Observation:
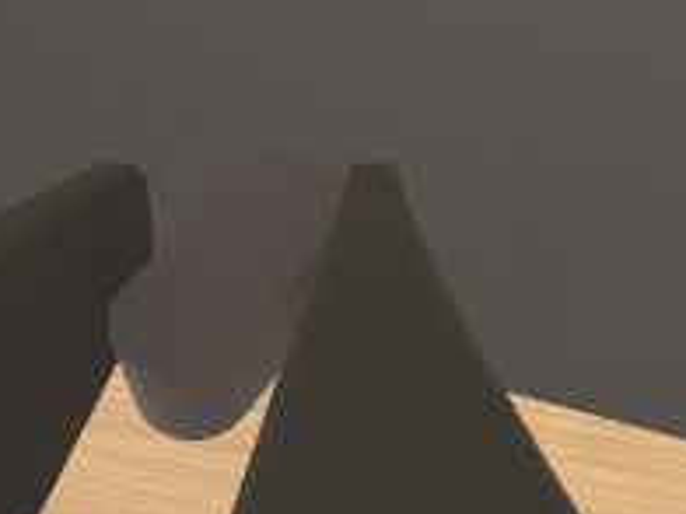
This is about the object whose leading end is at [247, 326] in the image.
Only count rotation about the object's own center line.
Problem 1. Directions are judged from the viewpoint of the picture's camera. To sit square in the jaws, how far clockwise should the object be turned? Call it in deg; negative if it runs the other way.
-30.8
